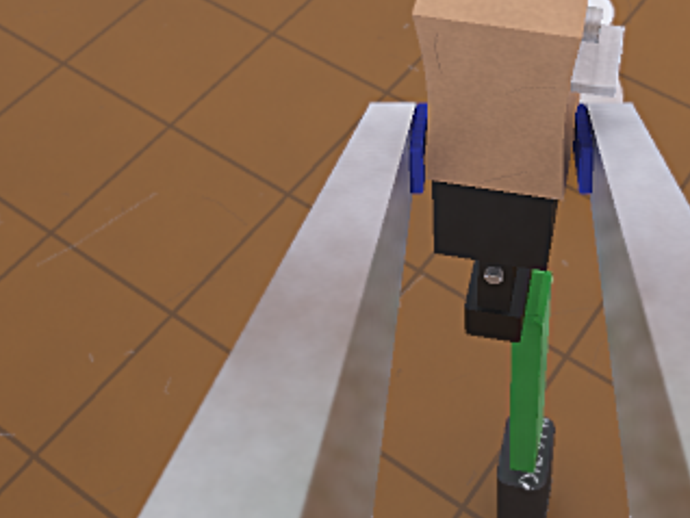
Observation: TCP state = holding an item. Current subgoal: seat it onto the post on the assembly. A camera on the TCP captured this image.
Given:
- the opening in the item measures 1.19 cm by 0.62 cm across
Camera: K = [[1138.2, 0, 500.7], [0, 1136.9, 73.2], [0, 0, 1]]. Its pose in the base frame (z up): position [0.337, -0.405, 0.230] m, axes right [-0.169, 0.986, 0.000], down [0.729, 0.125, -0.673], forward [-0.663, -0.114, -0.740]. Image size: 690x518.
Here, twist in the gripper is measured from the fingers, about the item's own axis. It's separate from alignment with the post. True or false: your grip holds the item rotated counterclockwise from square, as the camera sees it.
False
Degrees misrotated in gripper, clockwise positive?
+10°
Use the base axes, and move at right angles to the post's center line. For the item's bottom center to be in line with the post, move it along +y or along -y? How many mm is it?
+y, 5.3 mm
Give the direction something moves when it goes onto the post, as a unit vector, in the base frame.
[0.00, 0.00, -1.00]
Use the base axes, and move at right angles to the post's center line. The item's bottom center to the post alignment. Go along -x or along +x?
-x
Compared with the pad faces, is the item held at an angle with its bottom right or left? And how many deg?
left, 1°
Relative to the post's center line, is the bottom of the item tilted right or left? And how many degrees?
left, 1°
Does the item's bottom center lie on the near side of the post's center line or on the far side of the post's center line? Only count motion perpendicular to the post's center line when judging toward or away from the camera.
near side
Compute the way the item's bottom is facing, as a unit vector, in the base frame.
[-0.04, -0.03, -1.00]
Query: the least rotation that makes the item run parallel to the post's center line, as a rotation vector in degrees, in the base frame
[2, -3, 0]
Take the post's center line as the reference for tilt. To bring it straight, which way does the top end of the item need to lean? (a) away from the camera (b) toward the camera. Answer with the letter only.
a
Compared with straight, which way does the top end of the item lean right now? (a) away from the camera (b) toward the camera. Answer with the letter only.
b
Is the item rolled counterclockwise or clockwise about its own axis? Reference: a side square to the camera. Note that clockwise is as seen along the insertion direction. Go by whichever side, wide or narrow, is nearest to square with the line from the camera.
clockwise
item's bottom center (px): [499, 300]
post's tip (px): [532, 292]
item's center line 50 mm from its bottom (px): [506, 127]
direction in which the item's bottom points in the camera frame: [-0.02, 0.64, 0.77]
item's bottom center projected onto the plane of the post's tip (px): [499, 301]
